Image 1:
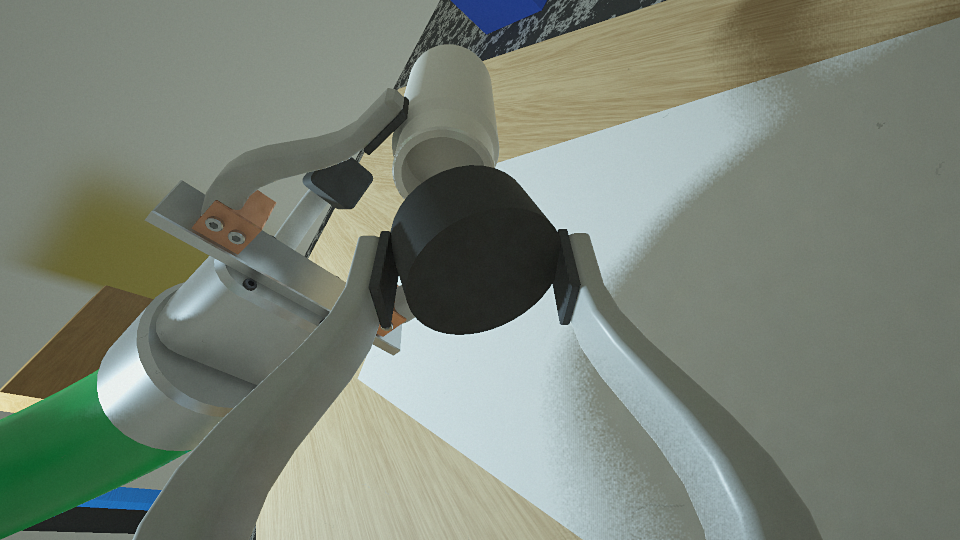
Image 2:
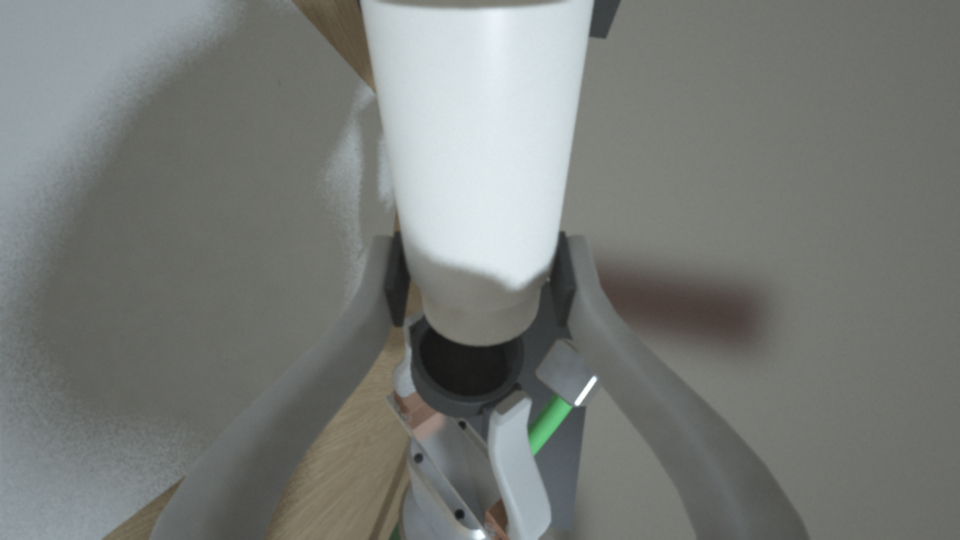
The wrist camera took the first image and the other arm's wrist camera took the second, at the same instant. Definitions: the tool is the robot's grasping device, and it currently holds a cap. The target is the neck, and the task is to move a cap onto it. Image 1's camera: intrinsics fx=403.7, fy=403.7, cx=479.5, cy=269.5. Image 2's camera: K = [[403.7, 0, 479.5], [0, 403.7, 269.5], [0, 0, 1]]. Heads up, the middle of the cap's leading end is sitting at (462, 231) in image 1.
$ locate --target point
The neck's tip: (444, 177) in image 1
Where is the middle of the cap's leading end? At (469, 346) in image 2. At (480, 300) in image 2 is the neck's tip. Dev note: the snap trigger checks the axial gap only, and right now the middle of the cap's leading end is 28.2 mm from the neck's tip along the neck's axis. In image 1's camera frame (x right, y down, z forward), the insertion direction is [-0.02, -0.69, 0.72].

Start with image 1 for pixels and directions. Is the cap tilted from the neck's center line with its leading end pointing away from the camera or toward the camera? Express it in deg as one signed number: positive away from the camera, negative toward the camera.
3

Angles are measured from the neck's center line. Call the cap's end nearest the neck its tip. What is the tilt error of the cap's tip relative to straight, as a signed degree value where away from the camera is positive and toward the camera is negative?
+3°

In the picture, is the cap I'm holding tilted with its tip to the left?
Yes
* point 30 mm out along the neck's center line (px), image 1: (439, 235)
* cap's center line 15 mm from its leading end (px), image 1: (481, 266)
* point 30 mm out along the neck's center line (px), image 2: (481, 360)
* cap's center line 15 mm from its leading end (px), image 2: (463, 360)
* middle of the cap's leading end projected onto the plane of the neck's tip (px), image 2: (466, 288)
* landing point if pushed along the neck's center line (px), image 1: (463, 177)

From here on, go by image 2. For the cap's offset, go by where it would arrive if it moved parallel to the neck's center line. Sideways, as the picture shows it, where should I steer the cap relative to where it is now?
Further right

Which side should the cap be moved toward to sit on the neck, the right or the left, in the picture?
right
